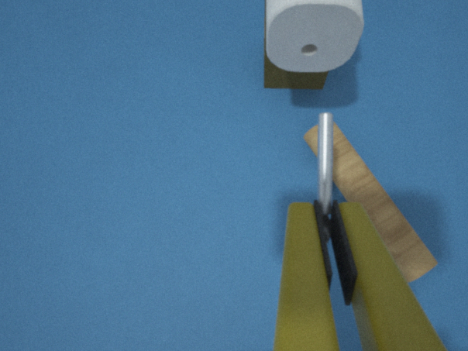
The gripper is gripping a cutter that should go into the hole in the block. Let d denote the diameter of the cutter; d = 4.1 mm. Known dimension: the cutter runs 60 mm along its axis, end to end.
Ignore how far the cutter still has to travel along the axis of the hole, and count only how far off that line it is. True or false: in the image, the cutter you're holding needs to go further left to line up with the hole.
True

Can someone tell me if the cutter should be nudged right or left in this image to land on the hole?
It should be nudged left.

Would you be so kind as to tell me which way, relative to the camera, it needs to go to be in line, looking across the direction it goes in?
Away from the camera

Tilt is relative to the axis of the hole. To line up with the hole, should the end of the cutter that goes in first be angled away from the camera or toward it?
away

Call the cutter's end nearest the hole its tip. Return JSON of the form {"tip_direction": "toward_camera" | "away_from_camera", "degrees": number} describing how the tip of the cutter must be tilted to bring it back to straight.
{"tip_direction": "away_from_camera", "degrees": 20}

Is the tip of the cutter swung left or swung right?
It's swung right.
